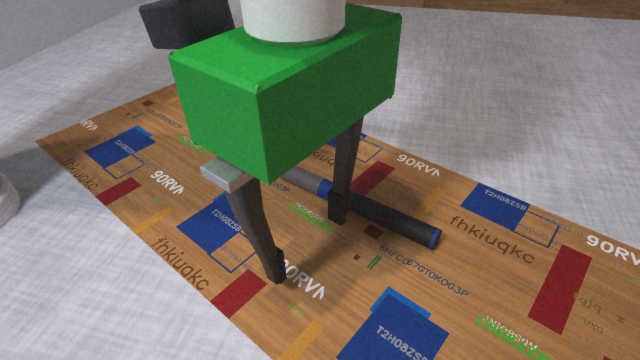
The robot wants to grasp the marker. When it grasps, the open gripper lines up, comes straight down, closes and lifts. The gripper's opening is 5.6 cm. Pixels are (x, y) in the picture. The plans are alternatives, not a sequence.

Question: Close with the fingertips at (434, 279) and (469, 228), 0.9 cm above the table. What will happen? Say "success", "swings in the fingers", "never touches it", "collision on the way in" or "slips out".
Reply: never touches it

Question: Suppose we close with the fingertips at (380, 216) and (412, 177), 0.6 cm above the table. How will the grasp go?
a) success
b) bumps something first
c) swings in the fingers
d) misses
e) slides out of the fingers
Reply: b

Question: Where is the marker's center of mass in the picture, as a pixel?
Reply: (353, 201)
